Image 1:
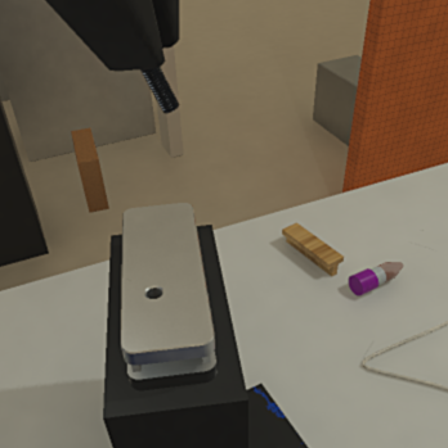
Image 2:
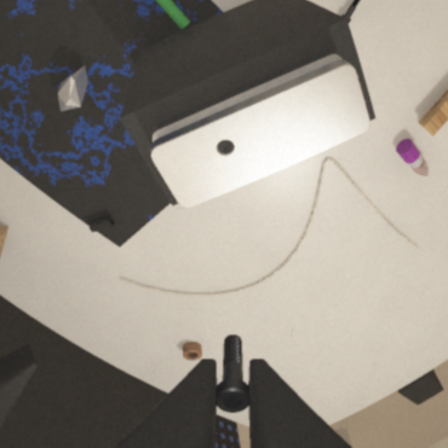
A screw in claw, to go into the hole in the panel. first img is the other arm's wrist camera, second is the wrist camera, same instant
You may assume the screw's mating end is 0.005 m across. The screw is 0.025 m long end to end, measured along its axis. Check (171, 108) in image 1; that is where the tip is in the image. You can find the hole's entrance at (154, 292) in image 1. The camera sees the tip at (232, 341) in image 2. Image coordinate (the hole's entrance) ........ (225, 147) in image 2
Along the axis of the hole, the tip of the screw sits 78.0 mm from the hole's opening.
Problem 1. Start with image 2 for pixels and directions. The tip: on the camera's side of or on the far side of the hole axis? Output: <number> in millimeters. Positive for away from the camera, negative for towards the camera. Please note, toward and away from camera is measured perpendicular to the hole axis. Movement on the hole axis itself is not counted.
16.3
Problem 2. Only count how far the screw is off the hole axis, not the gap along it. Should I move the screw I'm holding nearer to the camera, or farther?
I should move it nearer.
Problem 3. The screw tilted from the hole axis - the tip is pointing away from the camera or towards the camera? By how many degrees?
21 degrees away
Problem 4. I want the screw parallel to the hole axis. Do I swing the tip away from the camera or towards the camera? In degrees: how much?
21 degrees towards
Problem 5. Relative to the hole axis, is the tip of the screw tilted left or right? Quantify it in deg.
4 degrees right
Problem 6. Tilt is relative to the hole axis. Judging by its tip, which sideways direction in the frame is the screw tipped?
Right
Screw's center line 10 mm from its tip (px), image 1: (153, 74)
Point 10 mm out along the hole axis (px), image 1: (150, 273)
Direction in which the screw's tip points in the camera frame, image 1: [0.42, 0.67, 0.61]
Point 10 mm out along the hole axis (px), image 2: (228, 160)
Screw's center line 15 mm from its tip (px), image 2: (232, 374)
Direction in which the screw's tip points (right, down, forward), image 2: [0.01, -0.07, 1.00]
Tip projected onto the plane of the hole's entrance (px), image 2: (209, 185)
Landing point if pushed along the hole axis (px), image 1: (192, 312)
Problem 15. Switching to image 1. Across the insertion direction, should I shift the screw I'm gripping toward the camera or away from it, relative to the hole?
I should shift it away from the camera.
